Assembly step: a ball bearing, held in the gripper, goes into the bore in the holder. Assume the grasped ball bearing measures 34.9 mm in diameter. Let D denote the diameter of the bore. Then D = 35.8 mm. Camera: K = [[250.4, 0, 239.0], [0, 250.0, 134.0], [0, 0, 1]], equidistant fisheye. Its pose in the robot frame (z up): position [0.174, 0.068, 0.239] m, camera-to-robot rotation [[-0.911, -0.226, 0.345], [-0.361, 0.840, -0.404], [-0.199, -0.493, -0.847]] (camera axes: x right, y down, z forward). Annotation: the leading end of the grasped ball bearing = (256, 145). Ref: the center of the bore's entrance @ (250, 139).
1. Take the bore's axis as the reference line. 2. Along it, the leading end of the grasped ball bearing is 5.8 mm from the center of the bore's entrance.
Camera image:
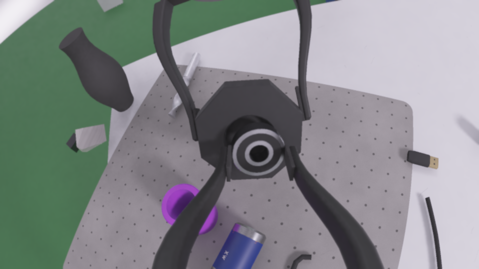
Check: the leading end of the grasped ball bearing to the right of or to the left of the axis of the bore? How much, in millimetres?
Right, 3.9 mm

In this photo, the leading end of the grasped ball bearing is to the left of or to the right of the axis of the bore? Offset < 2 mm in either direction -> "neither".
Right

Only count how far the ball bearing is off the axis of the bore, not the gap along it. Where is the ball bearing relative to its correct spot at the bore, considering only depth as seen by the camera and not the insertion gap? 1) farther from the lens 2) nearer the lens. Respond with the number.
1

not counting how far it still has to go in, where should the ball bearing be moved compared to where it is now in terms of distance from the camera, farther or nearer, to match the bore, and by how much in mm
nearer, 1.8 mm

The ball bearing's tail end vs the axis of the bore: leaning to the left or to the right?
Right

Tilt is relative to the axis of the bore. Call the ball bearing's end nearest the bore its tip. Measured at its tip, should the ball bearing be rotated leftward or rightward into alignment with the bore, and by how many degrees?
Rightward, 6°

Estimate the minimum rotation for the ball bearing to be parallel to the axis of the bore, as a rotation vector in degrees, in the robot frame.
[-1, 3, -5]

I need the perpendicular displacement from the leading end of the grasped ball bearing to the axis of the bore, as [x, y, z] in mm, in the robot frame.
[3.8, 0.6, 1.9]
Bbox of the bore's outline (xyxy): [225, 116, 275, 161]
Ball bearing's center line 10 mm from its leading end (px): (258, 153)
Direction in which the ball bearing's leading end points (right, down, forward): [-0.10, -0.44, 0.89]
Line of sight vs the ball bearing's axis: 30°
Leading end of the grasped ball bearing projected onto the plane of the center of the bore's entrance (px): (256, 141)
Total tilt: 6°
